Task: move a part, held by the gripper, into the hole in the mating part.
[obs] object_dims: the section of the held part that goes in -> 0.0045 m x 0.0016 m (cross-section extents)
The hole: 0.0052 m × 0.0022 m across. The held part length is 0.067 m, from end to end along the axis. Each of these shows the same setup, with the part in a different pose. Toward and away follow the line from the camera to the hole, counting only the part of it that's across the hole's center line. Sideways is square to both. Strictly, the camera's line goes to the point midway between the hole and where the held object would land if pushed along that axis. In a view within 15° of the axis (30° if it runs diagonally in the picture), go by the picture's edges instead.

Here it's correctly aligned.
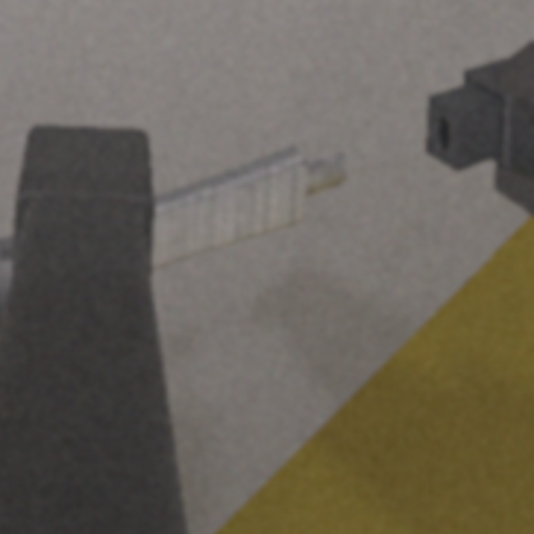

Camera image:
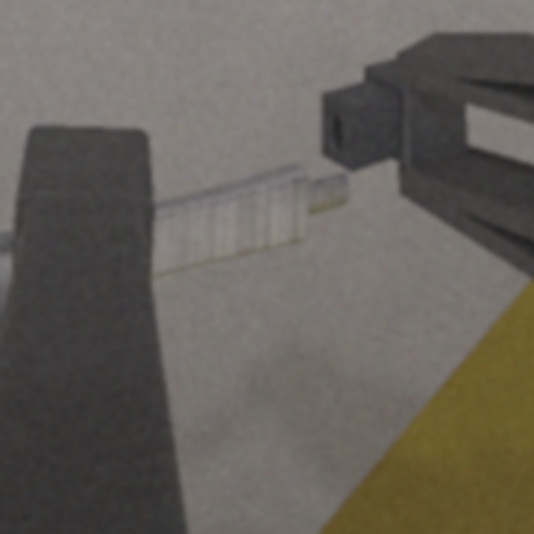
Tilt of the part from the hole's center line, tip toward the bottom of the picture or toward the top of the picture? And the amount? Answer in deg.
3° down
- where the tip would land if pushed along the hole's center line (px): (347, 188)
